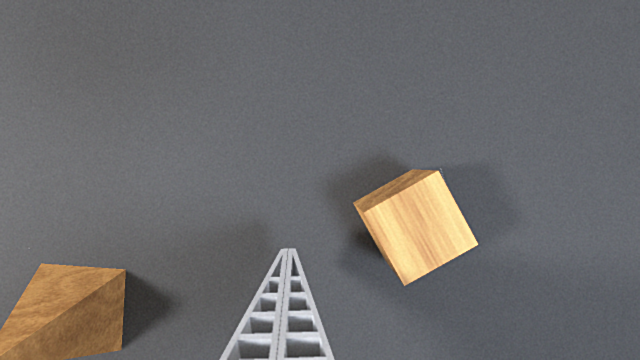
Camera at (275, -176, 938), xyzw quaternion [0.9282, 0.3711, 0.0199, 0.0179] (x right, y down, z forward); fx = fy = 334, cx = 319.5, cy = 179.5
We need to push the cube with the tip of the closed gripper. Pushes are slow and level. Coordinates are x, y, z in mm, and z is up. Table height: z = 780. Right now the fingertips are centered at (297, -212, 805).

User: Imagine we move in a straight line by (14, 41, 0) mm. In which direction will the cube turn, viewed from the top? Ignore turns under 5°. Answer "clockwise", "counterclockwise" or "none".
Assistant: clockwise

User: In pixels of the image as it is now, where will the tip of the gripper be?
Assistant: (384, 217)

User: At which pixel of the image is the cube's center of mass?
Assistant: (408, 221)
